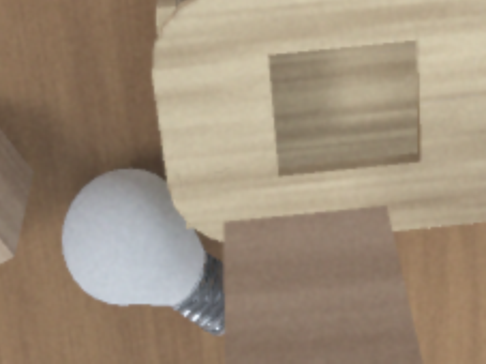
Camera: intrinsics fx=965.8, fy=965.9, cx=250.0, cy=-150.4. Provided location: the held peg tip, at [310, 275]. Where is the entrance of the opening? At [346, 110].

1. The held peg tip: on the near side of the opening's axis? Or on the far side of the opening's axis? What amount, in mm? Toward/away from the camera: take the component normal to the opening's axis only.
far side, 0.5 mm
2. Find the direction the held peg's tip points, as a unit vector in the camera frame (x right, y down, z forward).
[-0.03, -0.37, 0.93]
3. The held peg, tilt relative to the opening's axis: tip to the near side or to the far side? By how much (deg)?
0°
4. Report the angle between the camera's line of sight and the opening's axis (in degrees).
37°
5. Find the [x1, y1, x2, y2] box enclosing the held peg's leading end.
[223, 205, 393, 341]
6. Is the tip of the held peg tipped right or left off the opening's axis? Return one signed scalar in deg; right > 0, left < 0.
1
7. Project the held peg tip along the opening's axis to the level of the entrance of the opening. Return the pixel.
[289, 123]
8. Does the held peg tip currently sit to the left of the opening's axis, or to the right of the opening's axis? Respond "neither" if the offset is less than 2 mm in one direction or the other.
left
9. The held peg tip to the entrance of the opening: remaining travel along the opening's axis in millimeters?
32.8 mm
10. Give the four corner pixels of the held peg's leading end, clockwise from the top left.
[223, 221], [386, 205], [393, 326], [239, 341]
